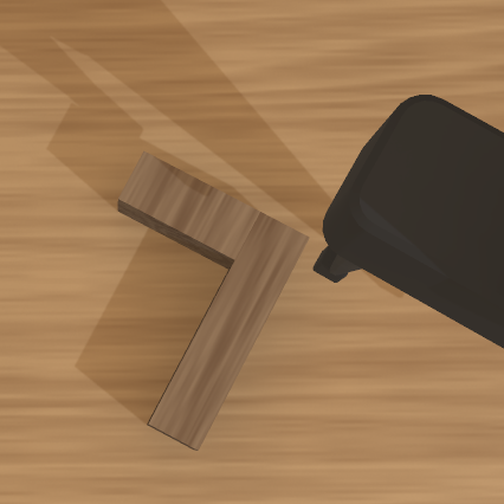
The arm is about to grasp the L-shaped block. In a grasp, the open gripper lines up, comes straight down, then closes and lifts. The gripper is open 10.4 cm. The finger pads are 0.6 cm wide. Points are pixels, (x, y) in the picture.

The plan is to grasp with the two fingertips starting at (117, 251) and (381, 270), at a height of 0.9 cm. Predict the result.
It's held firmly, and lifts cleanly.
